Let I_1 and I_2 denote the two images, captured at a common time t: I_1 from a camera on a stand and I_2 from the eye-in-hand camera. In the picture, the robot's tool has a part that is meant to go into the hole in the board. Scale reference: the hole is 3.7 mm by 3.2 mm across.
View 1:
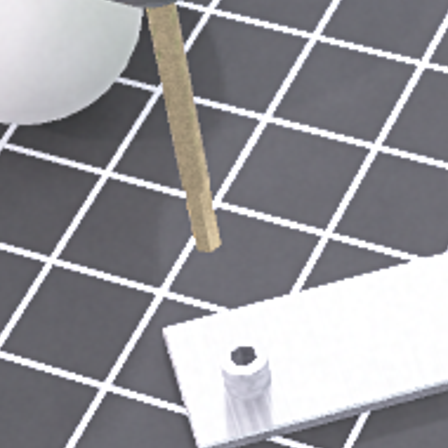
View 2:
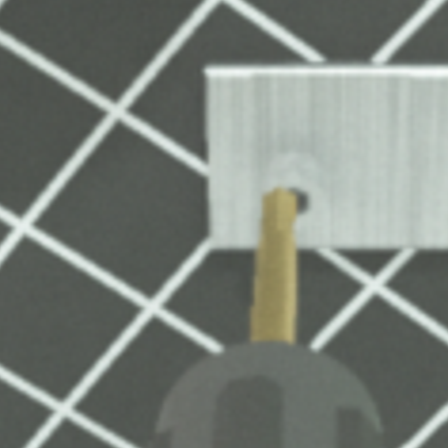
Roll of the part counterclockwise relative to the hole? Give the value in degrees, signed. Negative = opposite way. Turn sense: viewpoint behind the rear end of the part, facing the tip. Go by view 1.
0
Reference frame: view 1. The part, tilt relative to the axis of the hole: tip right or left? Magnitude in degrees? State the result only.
0°
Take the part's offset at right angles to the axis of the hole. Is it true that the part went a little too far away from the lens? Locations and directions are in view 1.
Yes
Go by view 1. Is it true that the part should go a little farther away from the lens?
No
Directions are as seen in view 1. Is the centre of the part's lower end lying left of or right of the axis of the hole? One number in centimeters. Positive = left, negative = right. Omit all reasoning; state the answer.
0.2
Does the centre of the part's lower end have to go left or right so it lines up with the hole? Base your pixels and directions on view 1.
Right
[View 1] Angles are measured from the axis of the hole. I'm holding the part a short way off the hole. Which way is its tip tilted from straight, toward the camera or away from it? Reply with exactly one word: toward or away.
toward
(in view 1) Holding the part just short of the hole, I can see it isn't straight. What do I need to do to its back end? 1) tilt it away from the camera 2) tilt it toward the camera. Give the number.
2
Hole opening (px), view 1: [243, 355]
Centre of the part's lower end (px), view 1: [207, 244]
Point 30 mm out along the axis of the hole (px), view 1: [214, 197]
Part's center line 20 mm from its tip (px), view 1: [184, 122]
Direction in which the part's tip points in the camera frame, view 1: [0.13, 0.67, 0.73]
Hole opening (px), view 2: [293, 202]
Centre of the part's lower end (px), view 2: [279, 202]
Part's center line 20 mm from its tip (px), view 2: [274, 295]
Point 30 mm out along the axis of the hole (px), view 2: [288, 365]
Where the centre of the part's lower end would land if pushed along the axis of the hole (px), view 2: [282, 136]
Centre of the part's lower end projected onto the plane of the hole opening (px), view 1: [221, 314]
